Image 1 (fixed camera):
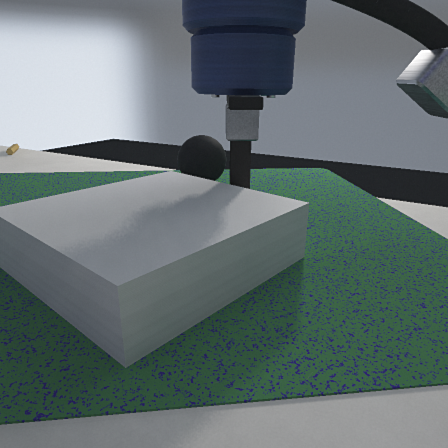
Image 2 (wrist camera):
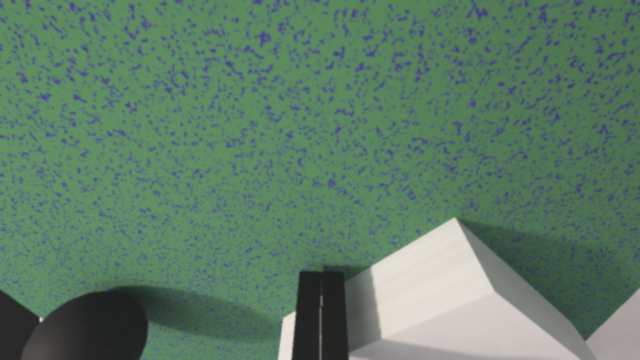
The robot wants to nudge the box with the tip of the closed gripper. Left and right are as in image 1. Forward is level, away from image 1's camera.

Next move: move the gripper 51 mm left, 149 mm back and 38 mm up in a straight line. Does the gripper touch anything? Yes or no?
Yes
